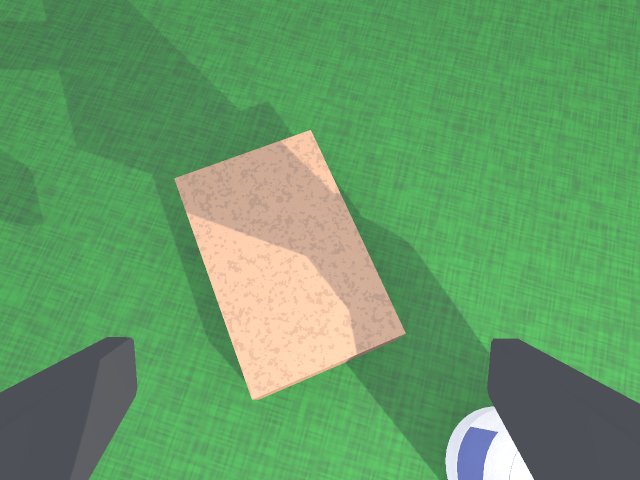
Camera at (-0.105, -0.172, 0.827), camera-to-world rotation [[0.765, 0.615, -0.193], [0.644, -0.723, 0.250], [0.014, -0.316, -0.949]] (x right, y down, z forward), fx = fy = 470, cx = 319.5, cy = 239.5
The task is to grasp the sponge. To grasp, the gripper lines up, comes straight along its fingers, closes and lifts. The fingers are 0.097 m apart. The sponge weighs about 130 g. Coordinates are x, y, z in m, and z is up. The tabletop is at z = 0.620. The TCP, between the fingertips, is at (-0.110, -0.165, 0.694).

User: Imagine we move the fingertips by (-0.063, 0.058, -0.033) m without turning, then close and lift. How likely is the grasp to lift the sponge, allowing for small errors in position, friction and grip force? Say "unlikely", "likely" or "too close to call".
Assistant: unlikely

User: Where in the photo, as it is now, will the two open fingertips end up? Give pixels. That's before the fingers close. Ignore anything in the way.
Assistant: (163, 149) and (408, 151)
